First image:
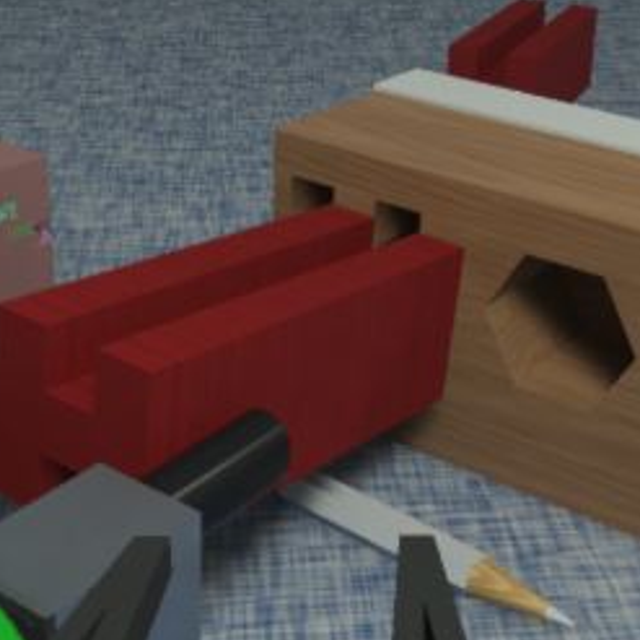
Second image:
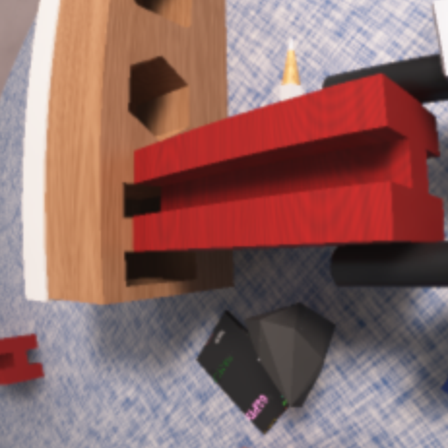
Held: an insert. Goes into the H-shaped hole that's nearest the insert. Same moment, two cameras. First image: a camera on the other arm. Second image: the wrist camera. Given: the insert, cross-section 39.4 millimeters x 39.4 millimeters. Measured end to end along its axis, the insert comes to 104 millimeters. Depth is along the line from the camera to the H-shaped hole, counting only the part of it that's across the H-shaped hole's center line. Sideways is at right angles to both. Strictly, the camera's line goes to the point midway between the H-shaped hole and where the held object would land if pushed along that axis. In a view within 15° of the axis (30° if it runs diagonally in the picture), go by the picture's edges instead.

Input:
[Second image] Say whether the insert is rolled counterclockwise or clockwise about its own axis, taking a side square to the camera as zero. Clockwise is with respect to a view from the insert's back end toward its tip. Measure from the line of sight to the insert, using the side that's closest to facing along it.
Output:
clockwise
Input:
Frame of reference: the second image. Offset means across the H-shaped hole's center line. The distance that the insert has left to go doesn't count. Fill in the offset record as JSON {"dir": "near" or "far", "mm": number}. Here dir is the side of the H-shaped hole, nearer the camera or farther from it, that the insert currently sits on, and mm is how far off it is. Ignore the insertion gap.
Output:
{"dir": "far", "mm": 6.0}
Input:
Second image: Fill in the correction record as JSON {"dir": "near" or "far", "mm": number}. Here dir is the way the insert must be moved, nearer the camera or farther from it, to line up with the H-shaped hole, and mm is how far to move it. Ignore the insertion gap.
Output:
{"dir": "near", "mm": 6.0}
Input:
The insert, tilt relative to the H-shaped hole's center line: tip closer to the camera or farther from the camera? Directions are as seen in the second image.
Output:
farther
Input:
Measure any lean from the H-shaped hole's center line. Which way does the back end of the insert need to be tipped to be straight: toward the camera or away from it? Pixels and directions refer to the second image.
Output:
The back end needs to be tipped away from the camera.
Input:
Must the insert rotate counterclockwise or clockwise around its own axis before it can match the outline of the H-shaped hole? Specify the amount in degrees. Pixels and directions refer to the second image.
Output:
1.5° counterclockwise
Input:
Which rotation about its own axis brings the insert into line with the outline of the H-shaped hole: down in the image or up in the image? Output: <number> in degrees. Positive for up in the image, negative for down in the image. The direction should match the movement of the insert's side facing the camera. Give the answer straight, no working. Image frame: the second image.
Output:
-1.5
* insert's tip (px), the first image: (387,299)
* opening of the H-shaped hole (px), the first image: (352,266)
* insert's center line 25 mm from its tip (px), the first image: (326,325)
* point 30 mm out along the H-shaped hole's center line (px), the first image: (277,307)
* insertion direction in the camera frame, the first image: [0.54, -0.31, 0.78]
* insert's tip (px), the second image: (173,203)
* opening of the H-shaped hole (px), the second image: (162,234)
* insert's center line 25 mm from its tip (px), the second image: (213,196)
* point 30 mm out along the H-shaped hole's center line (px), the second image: (217,229)
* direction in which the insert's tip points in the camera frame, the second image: [-0.75, 0.02, 0.66]
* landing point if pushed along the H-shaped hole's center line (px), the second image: (169,204)
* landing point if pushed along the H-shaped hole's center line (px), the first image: (393,296)
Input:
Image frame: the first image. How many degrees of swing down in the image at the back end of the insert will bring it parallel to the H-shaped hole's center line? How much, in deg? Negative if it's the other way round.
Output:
5.1
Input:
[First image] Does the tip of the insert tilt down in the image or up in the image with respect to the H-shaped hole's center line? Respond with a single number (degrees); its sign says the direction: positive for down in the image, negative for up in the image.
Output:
5.1
